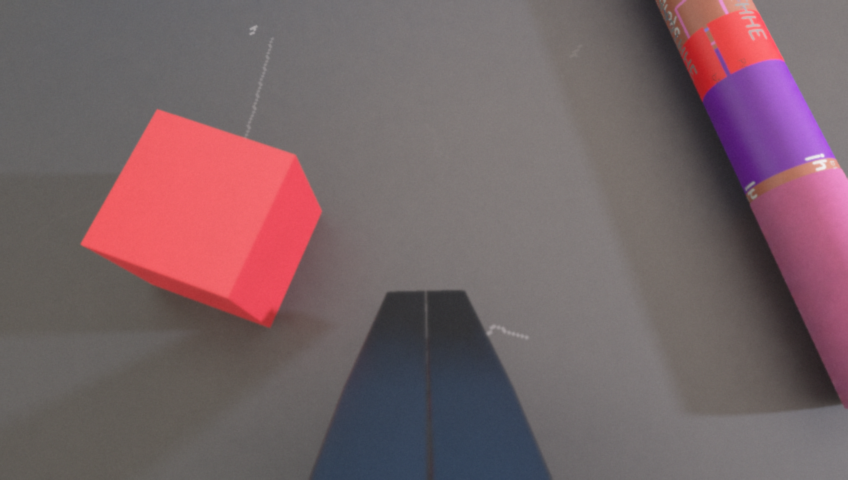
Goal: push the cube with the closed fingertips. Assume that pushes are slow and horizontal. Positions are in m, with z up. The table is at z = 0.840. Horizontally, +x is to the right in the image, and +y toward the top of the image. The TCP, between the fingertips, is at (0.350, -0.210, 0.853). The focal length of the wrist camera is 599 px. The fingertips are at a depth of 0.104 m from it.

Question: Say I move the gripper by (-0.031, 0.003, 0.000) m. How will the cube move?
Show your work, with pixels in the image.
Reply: The push goes from (426, 298) to (249, 282).
In the image, it goes mostly left.
The center of mass is at (217, 225).
The push's line passes below the center of mass.
Pushing left, below the center of mass, turns it clockwise.
Answer: It slides, and turns clockwise by about 25° (seen from above).

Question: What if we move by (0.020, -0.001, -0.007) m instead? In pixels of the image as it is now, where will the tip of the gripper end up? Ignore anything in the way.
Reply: (537, 310)
